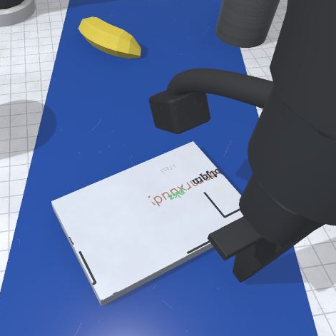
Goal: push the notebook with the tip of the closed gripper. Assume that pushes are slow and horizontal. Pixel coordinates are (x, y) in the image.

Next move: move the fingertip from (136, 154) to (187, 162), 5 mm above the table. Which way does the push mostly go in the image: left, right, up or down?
right

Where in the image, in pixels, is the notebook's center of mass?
(153, 212)

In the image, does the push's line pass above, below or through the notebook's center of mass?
Above it

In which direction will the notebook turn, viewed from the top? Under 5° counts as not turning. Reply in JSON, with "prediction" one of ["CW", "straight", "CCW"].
{"prediction": "CW"}
